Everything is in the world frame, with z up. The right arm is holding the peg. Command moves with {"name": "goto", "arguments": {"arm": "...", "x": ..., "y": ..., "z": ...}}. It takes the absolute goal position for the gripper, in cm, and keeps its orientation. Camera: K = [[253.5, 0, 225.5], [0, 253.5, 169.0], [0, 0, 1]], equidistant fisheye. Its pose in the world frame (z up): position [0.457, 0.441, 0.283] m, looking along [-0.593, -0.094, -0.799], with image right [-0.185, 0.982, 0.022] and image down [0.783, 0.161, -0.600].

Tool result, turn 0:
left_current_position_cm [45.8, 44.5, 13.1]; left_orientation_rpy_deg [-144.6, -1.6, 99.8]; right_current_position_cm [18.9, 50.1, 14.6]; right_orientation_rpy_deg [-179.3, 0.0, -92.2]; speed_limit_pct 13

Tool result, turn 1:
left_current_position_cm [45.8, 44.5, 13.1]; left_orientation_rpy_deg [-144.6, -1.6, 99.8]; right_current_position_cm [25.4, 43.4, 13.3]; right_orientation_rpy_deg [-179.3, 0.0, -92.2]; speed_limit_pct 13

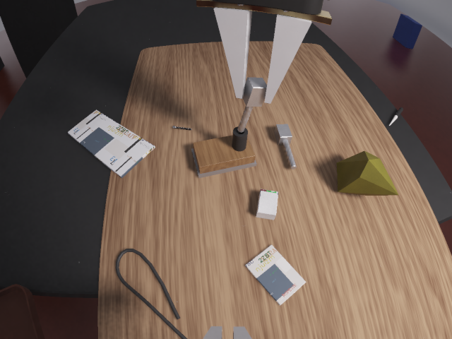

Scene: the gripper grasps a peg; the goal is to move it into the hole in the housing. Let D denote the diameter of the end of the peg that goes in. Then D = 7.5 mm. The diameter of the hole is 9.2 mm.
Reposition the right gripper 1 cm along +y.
{"name": "goto", "arguments": {"arm": "right", "x": 25.4, "y": 44.4, "z": 13.3}}
